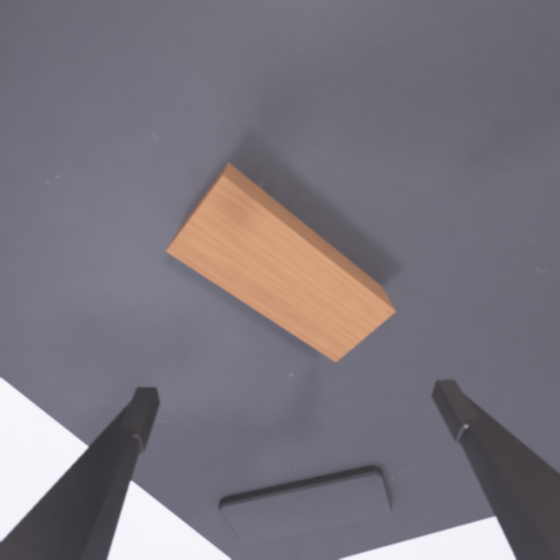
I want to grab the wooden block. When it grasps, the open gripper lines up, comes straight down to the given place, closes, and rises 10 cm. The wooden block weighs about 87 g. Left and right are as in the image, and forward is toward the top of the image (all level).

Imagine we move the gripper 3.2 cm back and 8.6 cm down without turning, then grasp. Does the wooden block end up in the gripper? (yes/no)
no
